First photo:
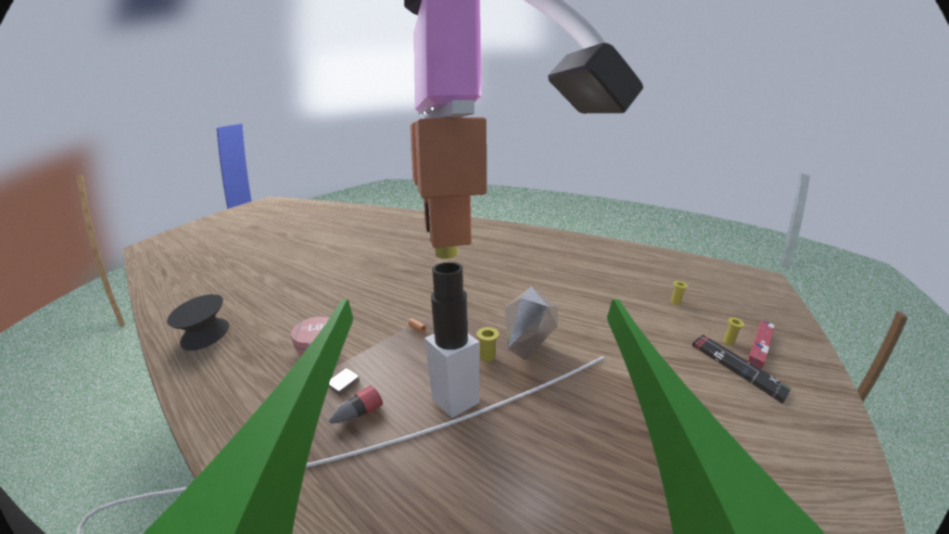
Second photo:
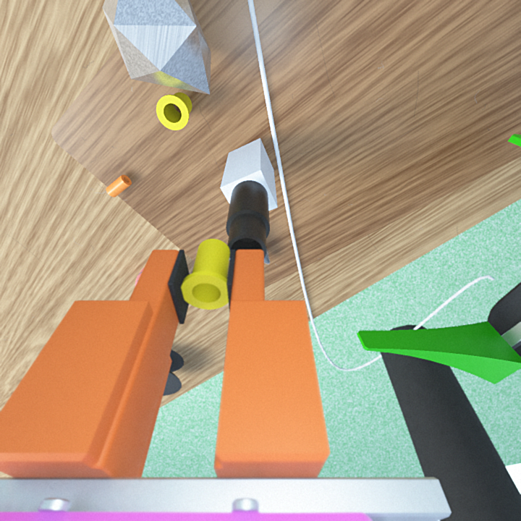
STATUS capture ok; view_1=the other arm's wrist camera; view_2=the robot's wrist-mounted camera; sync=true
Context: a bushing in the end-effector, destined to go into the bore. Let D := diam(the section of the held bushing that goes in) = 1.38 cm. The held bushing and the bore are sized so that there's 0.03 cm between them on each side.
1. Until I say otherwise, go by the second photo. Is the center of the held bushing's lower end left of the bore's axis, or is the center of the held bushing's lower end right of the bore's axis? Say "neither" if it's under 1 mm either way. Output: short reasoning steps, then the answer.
Tip at x=214, y=251, bore at x=246, y=251
Gap along the axis ≈ 2.9 mm
Pushed straight in, it lands at x=214, y=247
Its miss has a component of 32.0 px left
Scale that way ≈ 2.25 px/mm
Offset = 32.0 / 2.25 = 14.2 mm
Answer: Left
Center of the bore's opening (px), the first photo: x=447, y=268
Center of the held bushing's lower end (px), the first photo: x=446, y=254
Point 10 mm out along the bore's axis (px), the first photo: x=446, y=251
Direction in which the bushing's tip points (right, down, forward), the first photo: [0.01, 0.91, 0.41]
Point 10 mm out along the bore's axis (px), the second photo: x=245, y=265
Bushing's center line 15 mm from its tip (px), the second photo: x=209, y=275
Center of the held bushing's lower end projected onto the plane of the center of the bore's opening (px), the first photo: x=446, y=258
